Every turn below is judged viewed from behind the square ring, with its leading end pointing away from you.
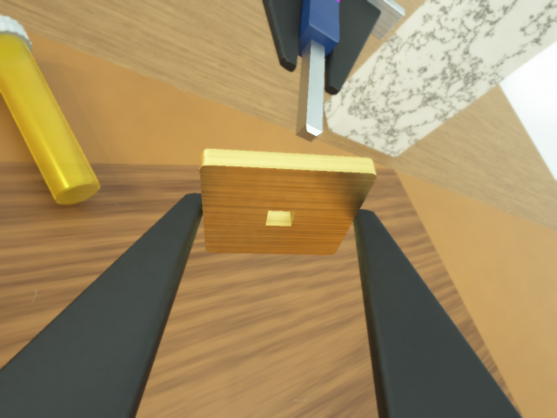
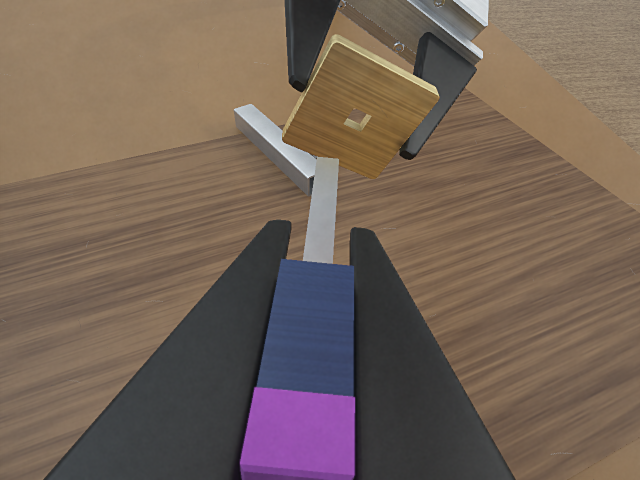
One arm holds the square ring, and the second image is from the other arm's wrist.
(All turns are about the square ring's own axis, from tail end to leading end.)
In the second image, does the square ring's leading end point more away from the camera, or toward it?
Toward
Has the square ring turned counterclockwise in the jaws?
No
